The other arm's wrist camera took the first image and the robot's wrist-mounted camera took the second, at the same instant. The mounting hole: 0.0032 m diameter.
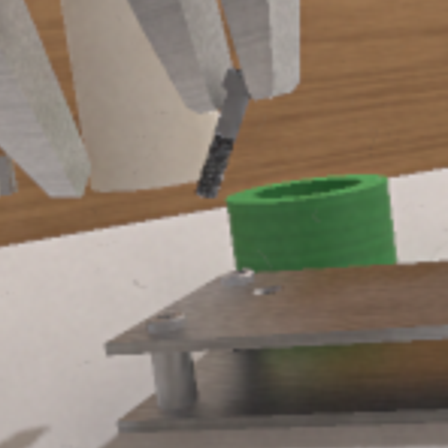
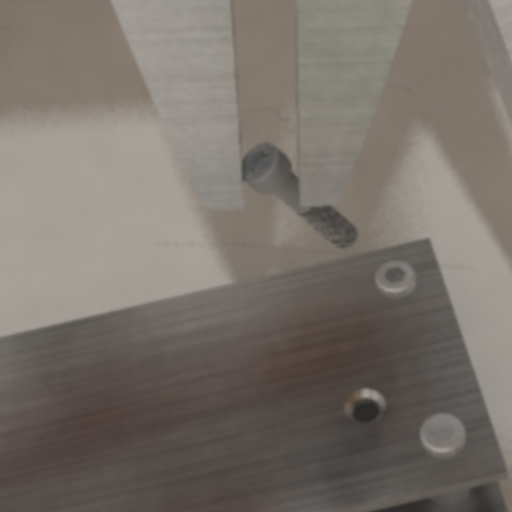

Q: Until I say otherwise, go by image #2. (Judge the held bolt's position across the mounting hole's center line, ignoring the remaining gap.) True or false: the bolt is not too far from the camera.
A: False

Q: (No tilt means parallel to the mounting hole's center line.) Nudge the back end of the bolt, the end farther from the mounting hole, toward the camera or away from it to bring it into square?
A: Away from it

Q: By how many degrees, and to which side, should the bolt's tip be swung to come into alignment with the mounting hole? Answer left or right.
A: 26 degrees, left
